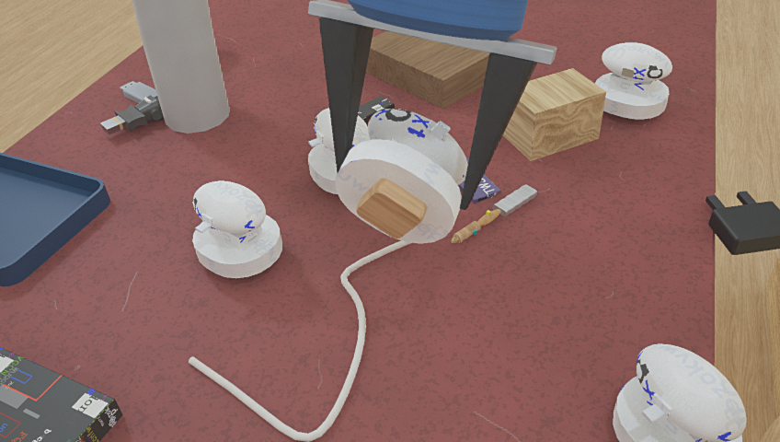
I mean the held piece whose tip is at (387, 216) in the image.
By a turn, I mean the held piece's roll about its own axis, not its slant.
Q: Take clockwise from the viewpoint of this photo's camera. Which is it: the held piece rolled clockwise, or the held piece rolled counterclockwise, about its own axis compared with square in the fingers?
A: Clockwise
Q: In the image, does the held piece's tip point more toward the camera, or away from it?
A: Toward
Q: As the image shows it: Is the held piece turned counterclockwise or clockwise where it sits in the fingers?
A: Clockwise
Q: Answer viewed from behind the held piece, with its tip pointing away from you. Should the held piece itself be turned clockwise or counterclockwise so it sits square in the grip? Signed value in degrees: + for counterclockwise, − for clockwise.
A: -31
